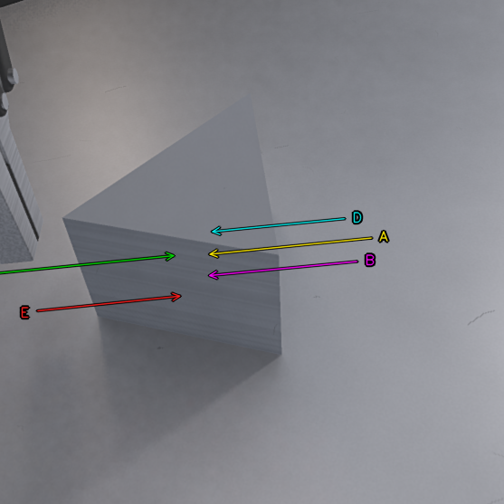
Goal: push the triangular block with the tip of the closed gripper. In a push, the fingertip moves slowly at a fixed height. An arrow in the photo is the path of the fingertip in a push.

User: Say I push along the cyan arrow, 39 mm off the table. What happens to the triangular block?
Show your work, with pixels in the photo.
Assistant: The push goes from (344, 218) to (212, 231).
In the photo, it goes mostly left.
The center of mass is at (207, 231). Projected to the push's height, it's at (201, 191).
The push's line passes below the center of mass.
Pushing left, below the center of mass, turns it clockwise.
Answer: It slides, and turns clockwise by about 25° (seen from above).
